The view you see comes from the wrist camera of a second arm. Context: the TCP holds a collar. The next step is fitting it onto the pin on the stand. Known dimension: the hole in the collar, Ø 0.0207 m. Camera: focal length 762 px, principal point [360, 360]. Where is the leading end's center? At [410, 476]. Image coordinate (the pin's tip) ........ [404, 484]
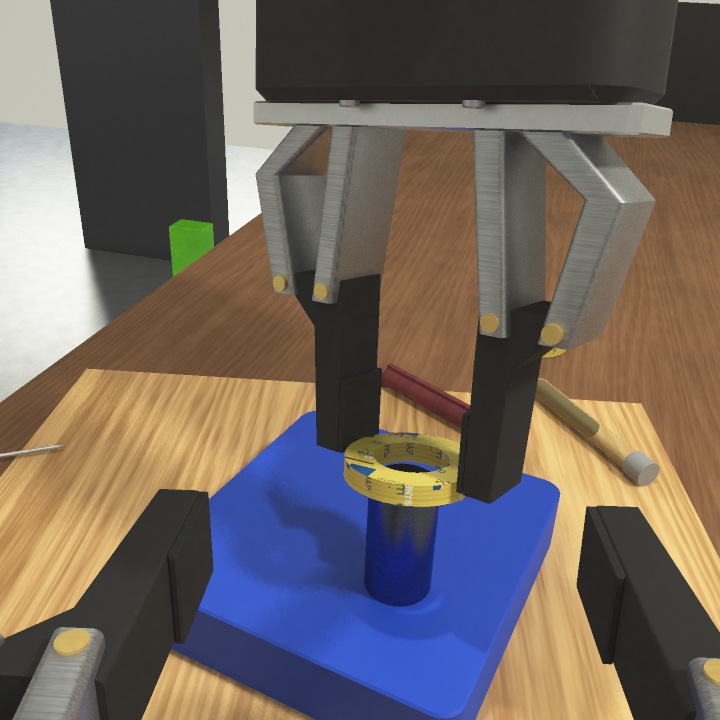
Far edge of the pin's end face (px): [406, 463]
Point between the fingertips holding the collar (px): [414, 462]
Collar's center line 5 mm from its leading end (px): [411, 460]

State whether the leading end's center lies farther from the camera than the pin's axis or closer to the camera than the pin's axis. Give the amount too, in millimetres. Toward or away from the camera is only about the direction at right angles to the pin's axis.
Closer, 1.5 mm

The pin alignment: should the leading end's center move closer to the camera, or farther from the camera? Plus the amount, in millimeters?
Farther, 1.5 mm
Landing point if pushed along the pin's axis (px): [409, 488]

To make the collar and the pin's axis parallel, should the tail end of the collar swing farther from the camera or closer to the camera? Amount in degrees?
Closer, 12°

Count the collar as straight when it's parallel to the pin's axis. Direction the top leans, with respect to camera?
Away from the camera.
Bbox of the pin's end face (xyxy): [369, 463, 440, 507]
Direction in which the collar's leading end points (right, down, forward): [-0.04, 0.96, 0.27]
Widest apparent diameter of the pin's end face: 72 px
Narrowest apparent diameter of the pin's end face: 44 px
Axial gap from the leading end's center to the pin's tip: 4.0 mm
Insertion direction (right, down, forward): [-0.04, 0.88, 0.47]
